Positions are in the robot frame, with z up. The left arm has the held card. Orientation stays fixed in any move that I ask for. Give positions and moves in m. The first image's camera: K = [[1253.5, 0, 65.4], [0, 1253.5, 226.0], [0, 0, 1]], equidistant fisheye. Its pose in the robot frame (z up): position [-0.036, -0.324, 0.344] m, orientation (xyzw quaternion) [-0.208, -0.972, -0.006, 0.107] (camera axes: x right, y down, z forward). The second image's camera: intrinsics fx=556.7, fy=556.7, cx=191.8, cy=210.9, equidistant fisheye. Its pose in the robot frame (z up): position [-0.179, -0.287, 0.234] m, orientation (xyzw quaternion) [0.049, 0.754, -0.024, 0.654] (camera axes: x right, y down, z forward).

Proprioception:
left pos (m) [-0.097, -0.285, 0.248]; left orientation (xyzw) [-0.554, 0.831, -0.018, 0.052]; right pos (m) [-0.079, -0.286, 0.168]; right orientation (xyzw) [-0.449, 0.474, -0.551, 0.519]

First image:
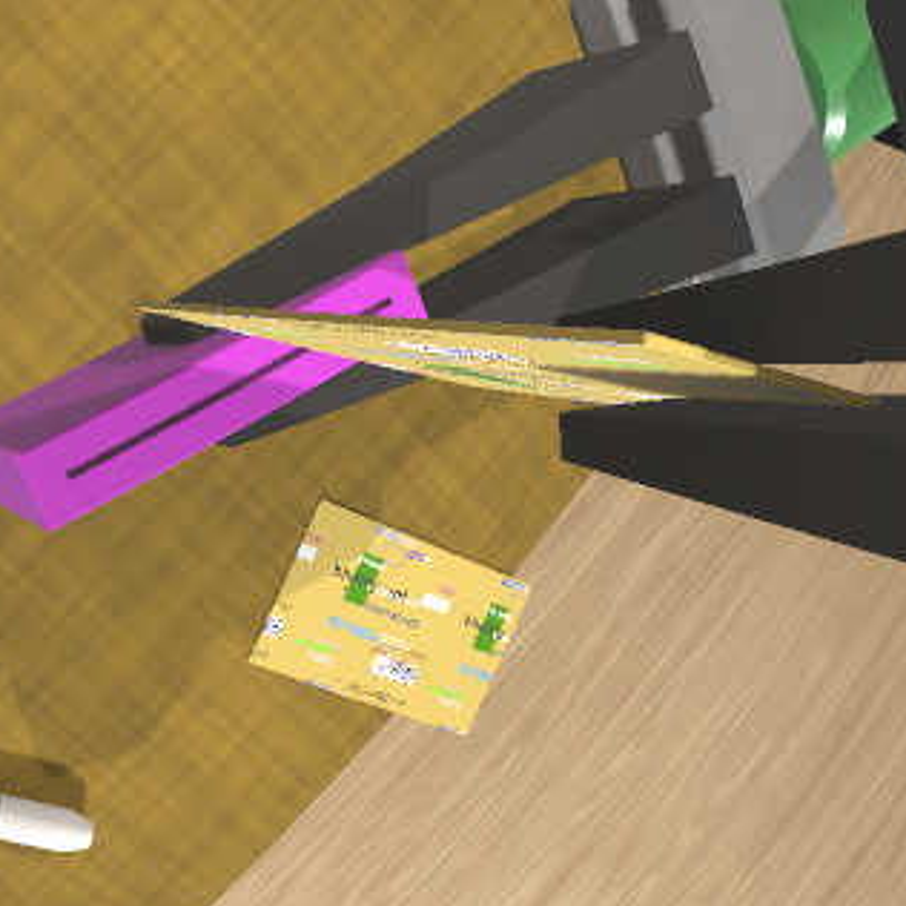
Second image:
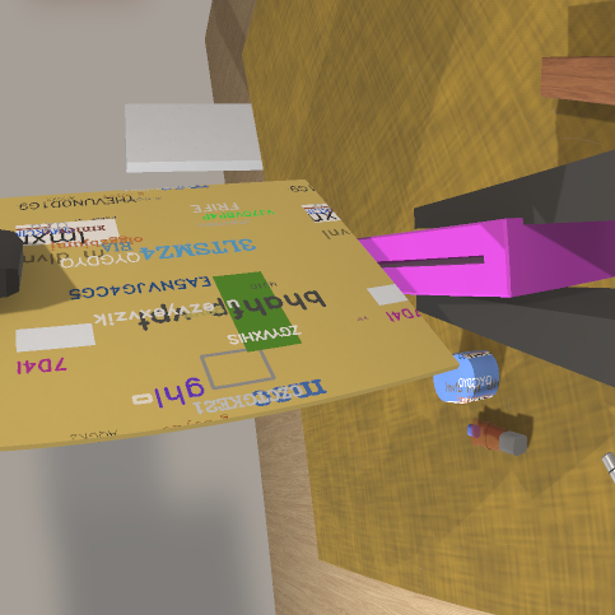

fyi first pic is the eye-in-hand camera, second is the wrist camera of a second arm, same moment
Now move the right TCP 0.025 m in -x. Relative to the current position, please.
[-0.025, 0.000, 0.000]
